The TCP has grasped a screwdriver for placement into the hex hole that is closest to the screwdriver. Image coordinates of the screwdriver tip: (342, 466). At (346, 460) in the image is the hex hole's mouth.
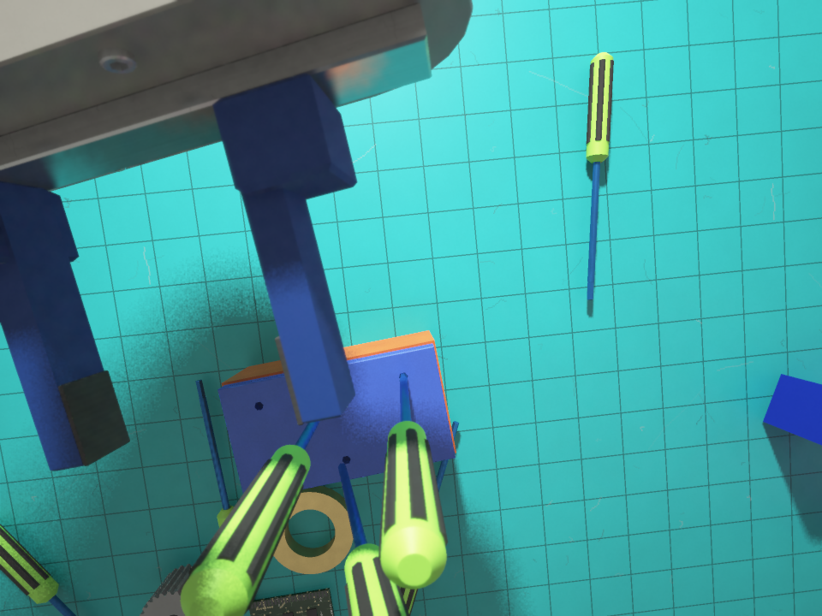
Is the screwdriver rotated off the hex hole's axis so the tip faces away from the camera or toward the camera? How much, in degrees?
10° away
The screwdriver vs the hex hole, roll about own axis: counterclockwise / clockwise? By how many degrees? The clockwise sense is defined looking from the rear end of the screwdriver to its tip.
Can't tell exactly from this view: somewhere between 24° clockwise and 8° counterclockwise. A closer look or another angle would help.
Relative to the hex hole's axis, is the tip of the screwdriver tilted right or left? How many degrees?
10° left
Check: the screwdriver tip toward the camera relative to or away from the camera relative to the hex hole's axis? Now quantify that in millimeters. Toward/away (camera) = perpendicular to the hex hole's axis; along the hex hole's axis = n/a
2.5 mm toward
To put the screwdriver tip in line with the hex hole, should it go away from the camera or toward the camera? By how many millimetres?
2.5 mm away
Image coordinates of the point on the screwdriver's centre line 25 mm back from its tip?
(347, 488)
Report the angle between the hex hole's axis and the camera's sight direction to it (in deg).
26
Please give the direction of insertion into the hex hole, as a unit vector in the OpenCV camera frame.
[-0.03, -0.08, 1.00]
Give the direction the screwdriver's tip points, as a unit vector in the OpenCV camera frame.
[-0.24, 0.04, 0.97]
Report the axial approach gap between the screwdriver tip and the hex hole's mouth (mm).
12.3
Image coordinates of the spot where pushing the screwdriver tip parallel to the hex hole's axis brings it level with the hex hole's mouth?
(345, 454)
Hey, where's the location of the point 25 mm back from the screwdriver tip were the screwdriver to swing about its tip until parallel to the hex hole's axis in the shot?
(333, 496)
